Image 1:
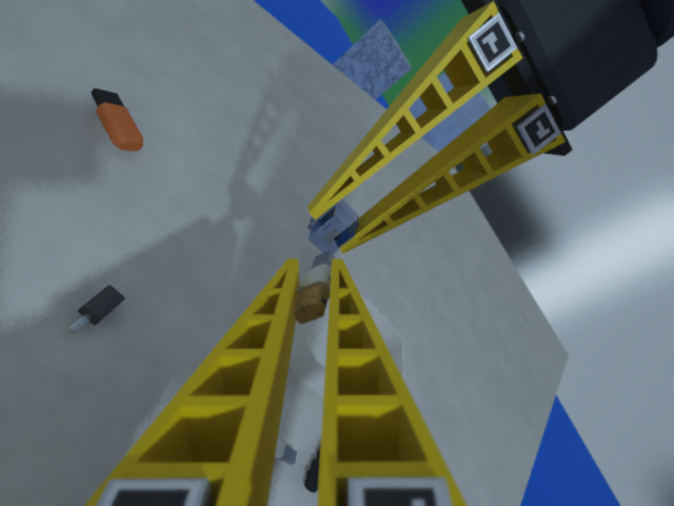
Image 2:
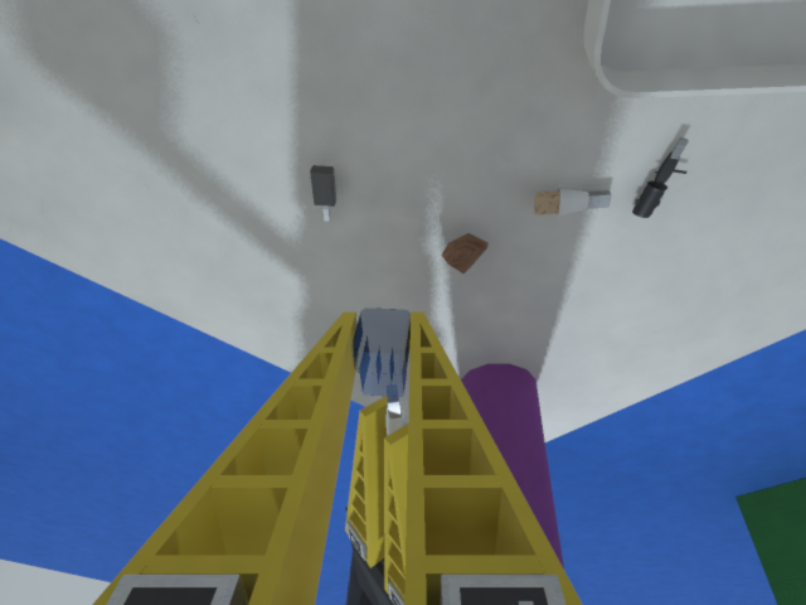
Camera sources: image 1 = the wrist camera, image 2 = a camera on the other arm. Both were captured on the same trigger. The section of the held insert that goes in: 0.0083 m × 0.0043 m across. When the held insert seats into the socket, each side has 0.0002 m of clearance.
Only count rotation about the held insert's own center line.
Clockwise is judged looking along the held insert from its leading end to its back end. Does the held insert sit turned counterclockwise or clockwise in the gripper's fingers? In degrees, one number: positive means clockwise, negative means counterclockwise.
30.8

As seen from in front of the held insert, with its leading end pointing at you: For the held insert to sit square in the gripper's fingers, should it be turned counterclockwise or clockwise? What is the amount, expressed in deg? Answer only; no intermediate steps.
counterclockwise, 30.8°

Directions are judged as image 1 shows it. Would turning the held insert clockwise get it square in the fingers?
yes
